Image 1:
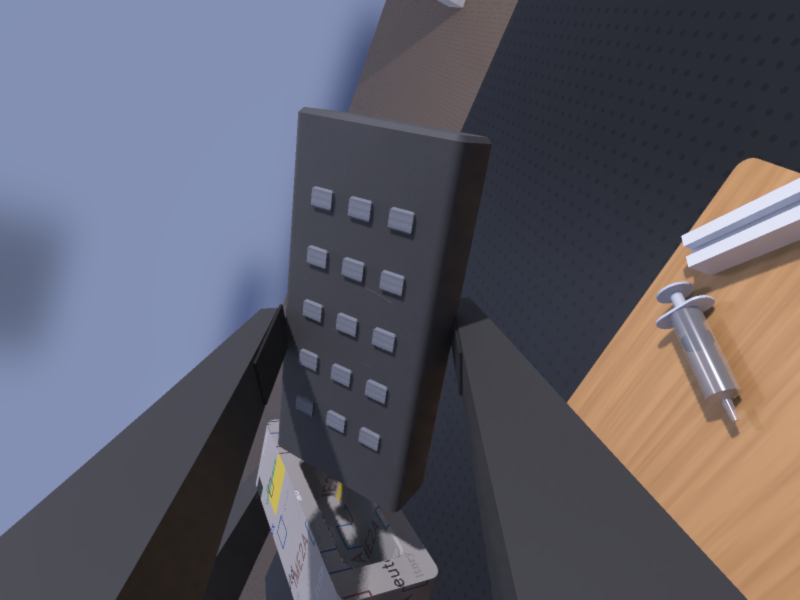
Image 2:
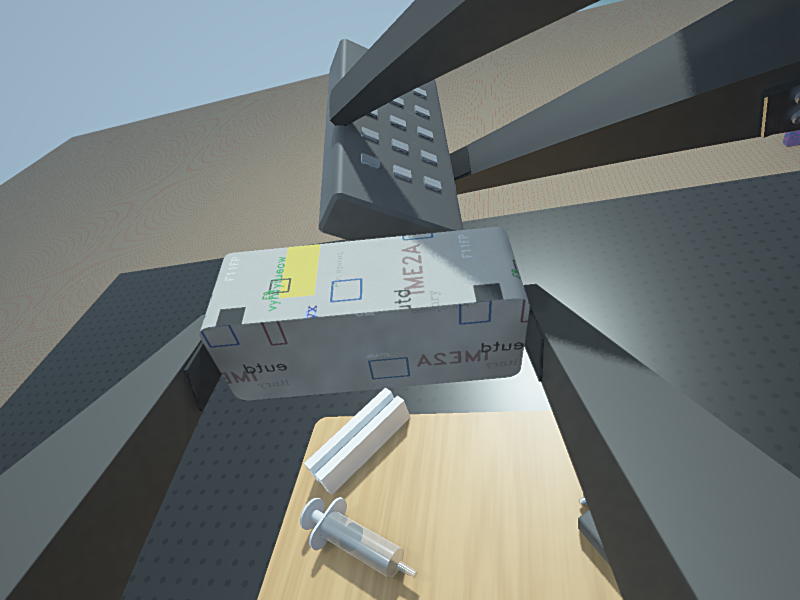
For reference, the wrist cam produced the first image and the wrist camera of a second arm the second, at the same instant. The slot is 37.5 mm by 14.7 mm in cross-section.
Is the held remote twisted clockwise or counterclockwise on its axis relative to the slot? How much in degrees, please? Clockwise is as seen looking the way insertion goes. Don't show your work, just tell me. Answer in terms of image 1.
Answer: Counterclockwise, 31°
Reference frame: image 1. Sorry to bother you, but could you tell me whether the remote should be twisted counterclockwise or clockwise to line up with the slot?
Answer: Clockwise
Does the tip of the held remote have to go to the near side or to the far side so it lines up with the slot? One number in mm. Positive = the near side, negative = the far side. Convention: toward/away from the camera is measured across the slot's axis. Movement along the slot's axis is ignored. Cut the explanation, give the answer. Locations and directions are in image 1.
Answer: -1.6
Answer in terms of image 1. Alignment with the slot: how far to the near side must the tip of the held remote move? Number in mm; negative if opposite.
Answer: -1.6
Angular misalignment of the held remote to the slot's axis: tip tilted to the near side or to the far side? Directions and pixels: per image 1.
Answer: Far side
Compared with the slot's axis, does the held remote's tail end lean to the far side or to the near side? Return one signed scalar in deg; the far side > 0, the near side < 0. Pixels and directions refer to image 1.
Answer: -3
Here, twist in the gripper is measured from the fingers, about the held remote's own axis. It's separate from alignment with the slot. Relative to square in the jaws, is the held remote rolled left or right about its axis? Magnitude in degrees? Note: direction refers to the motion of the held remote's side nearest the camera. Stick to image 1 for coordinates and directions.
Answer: Left, 31°
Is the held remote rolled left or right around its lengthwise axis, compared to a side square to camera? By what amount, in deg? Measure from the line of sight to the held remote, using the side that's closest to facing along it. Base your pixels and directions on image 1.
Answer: Left, 32°
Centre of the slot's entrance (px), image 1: (346,503)
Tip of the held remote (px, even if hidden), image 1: (348,465)
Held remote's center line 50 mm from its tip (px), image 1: (372,276)
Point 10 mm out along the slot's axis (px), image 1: (355,472)
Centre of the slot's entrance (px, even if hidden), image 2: (395,276)
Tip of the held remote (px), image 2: (393,235)
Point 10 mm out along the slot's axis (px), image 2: (393,250)
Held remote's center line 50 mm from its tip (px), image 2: (386,125)
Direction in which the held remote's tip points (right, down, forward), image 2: [0.06, 0.79, -0.61]
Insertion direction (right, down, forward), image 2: [0.04, 0.72, -0.69]
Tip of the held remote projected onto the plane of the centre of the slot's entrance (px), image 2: (395,268)
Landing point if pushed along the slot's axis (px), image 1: (337,505)
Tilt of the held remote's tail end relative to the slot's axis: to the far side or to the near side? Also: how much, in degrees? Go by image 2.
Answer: Near side, 7°
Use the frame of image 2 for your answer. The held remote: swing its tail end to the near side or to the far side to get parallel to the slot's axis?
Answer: Far side
